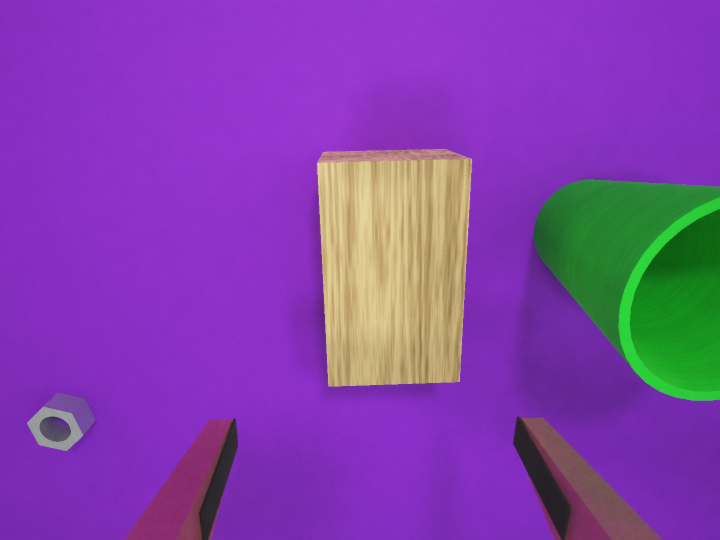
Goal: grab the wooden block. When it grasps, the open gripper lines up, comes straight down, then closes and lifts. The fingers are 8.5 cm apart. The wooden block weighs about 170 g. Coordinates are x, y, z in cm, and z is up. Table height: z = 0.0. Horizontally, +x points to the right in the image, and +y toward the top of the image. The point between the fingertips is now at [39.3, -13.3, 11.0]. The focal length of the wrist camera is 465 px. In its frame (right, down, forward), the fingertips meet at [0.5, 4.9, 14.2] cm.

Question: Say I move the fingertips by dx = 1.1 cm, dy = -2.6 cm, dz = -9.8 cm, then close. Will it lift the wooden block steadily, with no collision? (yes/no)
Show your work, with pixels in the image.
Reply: Open fingertips: [304, 351] and [466, 350]
Their height above the table: 1.2 cm
Way in: clear.
The fingers overlap it by 3.8 cm from their tips.
Width at the pads: 5.7 cm
Once gripped, the pads press on it about 5° from head-on.
Weight: about 170 g
Center of mass: [389, 262], 4.9 cm horizontally from the middle of where it's gripped
The pads can hold that.
Answer: yes

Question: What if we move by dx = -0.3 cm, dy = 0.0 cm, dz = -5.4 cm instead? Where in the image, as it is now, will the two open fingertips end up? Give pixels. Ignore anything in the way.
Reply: [257, 347] and [462, 346]

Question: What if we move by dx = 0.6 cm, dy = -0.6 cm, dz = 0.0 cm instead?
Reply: [259, 449] and [532, 446]
